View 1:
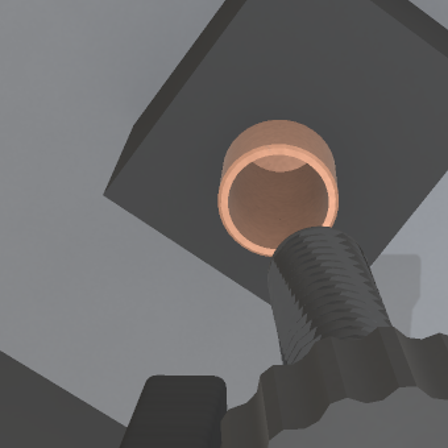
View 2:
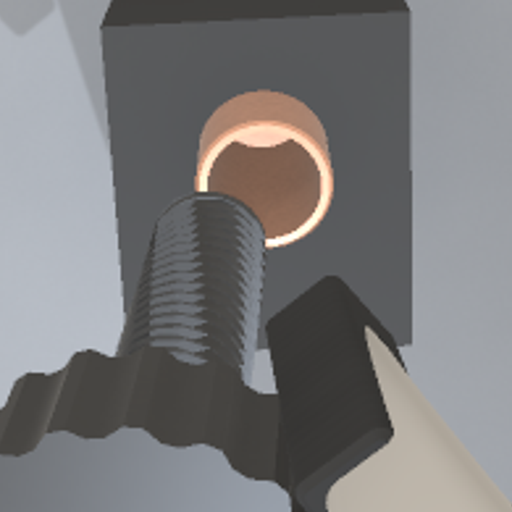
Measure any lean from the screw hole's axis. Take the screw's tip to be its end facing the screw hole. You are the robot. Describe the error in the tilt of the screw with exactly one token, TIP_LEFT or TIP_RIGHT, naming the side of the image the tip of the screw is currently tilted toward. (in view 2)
TIP_RIGHT
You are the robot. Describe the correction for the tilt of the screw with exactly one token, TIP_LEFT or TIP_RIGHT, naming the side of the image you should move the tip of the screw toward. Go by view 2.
TIP_LEFT
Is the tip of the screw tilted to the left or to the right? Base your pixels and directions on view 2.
The tip is tilted to the right.
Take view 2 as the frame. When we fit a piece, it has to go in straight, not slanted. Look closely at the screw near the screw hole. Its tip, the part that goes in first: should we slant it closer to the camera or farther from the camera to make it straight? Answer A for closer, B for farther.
B
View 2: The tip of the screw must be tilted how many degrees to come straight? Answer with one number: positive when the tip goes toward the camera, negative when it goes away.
-3.3°
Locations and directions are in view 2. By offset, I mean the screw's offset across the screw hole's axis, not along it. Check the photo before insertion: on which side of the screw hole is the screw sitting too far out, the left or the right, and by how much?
The left, 5.6 mm
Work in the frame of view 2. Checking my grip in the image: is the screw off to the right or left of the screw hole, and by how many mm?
Left, 5.6 mm
